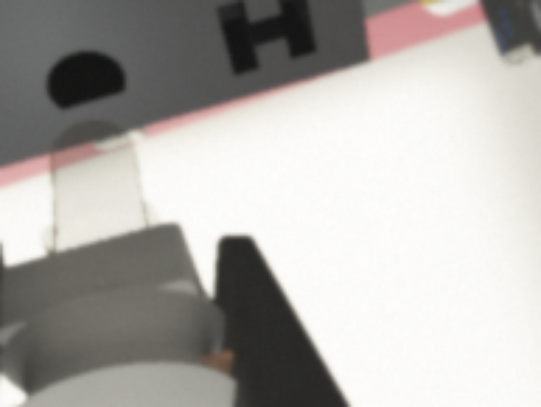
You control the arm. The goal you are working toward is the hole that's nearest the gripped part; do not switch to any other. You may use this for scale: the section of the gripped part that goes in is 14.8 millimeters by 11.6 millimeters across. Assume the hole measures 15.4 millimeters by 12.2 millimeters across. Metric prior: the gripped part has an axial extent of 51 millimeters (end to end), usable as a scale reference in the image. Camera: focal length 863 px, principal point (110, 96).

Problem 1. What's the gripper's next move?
It's lined up and straight, so slide it straight in.
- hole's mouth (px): (86, 83)
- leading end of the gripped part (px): (93, 152)
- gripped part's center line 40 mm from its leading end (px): (113, 348)
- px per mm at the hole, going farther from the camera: 4.2
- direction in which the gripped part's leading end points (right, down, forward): [-0.08, -0.60, 0.79]
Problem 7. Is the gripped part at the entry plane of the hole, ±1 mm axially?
no
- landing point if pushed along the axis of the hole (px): (85, 83)
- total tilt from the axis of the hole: 0°
